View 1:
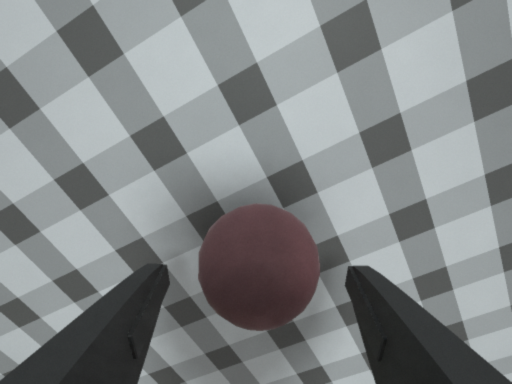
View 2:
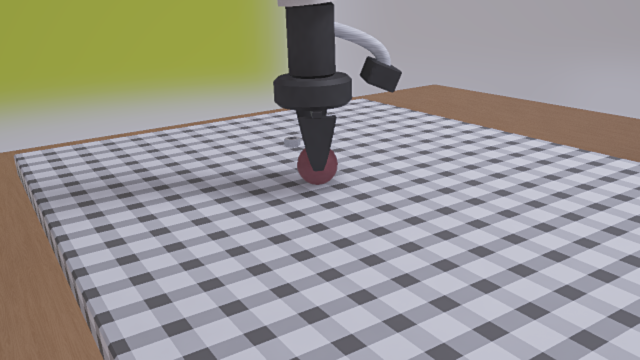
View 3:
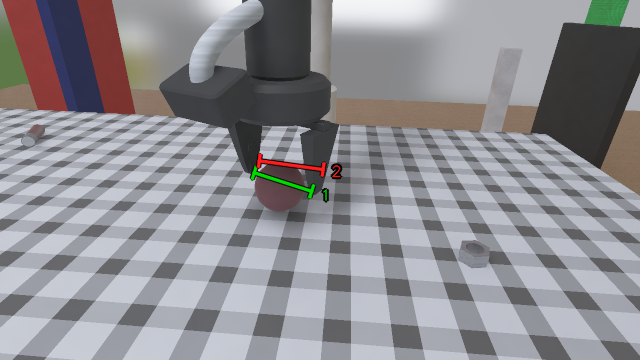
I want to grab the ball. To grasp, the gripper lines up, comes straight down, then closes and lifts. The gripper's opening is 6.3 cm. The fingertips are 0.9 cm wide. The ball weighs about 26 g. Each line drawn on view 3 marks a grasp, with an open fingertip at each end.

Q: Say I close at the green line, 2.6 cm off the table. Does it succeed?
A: Yes.

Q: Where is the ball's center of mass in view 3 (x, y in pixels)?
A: [279, 186]
